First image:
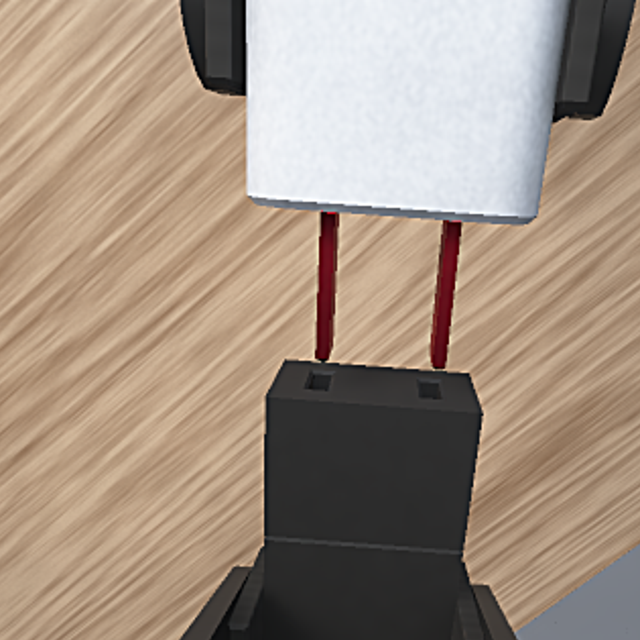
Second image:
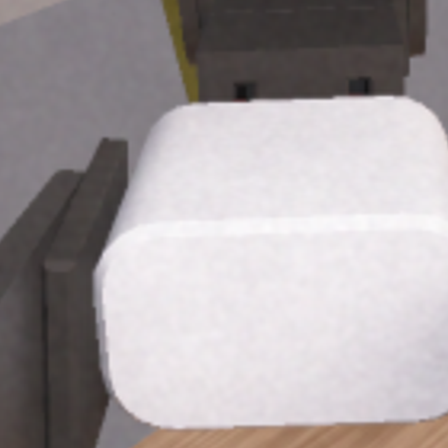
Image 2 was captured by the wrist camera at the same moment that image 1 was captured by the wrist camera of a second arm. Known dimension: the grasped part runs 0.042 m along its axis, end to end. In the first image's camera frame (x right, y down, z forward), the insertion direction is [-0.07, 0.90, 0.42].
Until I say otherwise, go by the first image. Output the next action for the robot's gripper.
It's lined up and straight, so push it straight in.

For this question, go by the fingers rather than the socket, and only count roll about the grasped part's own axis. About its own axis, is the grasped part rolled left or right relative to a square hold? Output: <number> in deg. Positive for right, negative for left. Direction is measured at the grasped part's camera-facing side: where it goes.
5
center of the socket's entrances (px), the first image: (375, 384)
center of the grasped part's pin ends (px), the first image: (380, 359)
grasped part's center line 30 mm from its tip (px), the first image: (403, 49)
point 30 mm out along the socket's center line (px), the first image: (398, 83)
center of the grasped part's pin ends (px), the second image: (299, 122)
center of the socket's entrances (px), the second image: (302, 113)
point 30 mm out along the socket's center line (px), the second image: (297, 234)
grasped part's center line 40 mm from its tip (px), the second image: (291, 317)
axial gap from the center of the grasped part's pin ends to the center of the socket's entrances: 2.9 mm
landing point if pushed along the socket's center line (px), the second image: (299, 113)
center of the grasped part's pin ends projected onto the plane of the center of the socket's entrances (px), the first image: (378, 384)
